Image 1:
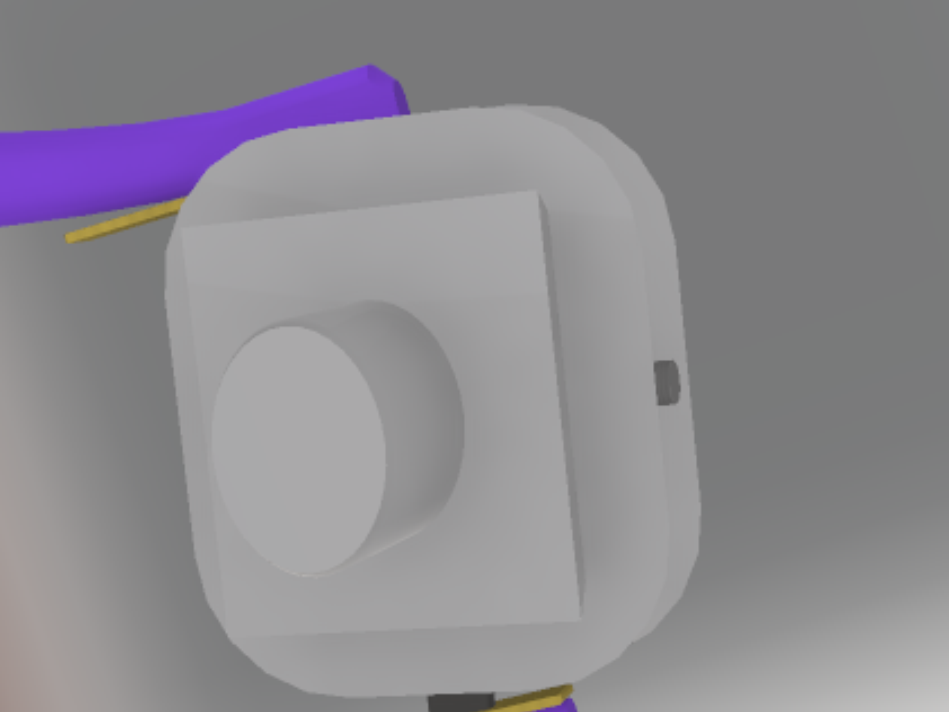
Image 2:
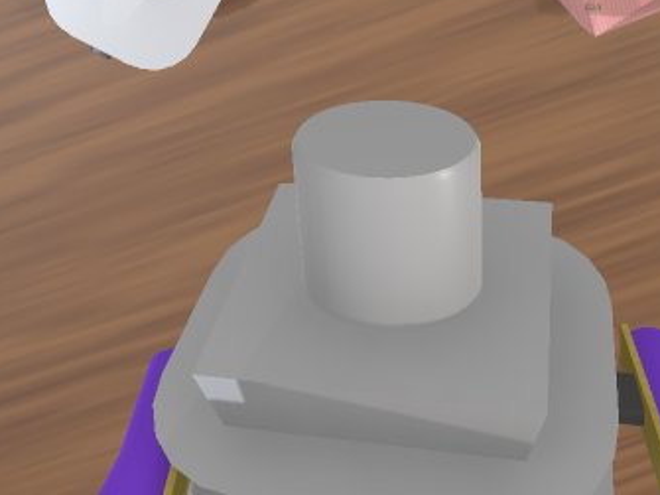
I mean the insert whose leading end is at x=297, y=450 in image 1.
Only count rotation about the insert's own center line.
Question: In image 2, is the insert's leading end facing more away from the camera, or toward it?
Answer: Toward

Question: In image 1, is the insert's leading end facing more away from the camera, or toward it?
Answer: Toward

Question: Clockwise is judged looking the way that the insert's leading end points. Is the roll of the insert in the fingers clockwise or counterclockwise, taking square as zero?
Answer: Counterclockwise

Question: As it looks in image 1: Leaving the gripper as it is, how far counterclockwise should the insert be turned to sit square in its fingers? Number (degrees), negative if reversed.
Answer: 10
